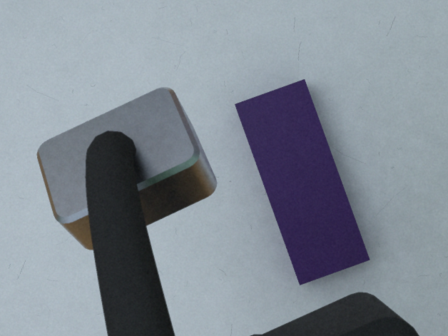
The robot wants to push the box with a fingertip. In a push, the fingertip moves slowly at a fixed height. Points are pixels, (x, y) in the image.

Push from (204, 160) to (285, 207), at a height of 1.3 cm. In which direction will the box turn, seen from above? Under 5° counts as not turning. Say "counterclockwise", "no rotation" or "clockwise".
counterclockwise
